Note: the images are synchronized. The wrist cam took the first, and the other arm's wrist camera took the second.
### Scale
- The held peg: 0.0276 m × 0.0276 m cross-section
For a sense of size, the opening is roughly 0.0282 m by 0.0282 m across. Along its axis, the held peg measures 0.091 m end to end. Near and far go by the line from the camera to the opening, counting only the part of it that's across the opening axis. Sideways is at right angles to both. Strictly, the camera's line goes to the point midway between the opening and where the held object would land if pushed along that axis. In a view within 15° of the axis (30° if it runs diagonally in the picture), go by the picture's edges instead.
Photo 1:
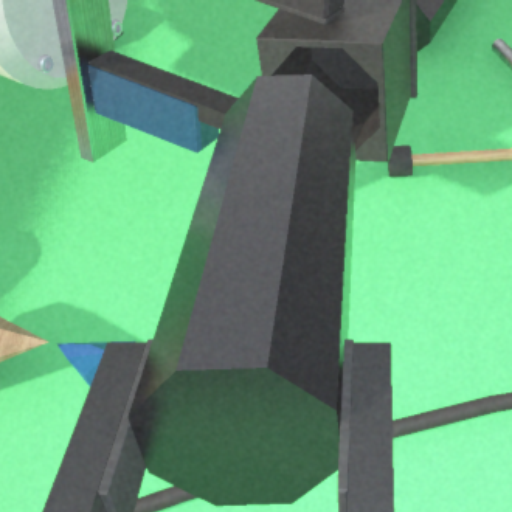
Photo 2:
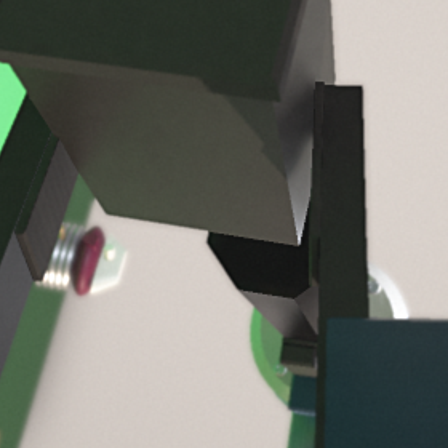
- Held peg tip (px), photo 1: (292, 136)

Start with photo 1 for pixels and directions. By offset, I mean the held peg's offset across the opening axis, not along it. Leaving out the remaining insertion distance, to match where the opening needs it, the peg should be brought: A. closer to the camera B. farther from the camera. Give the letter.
B
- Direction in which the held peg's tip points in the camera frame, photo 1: [-0.03, -0.68, 0.73]
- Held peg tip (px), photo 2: (278, 225)
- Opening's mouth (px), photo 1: (324, 103)

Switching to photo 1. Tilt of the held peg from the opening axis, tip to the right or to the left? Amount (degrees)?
Left, 9°
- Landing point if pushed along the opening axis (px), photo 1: (323, 80)
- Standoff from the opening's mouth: 31 mm
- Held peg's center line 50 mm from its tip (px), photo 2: (302, 273)
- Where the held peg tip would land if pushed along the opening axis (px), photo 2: (261, 149)
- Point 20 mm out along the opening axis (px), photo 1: (306, 139)
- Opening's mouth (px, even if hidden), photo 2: (226, 145)

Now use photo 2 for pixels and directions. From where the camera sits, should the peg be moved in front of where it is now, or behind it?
behind

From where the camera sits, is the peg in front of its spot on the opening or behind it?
in front
